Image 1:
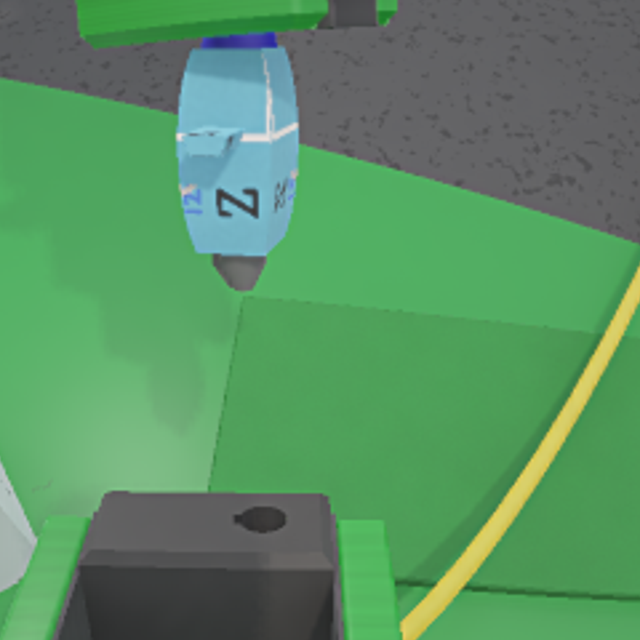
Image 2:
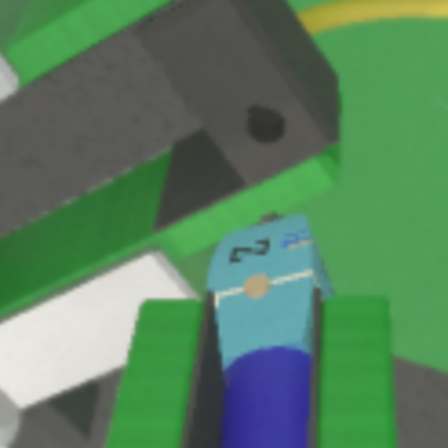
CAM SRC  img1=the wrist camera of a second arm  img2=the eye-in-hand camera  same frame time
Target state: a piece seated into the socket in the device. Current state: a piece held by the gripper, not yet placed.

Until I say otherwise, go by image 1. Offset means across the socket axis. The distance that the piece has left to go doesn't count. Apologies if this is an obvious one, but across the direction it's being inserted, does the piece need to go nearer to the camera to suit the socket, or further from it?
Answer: nearer
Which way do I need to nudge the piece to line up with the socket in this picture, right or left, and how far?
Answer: Right, 1.6 mm
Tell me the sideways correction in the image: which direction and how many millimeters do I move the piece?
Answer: Right, 1.6 mm
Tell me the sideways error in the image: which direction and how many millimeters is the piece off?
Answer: Left, 1.6 mm
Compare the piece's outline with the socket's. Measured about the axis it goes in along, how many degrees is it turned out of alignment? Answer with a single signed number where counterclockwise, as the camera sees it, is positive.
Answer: -14 degrees
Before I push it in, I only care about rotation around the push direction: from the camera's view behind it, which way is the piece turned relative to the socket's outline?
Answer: Clockwise
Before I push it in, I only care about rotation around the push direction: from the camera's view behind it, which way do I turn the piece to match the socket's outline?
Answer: Counterclockwise
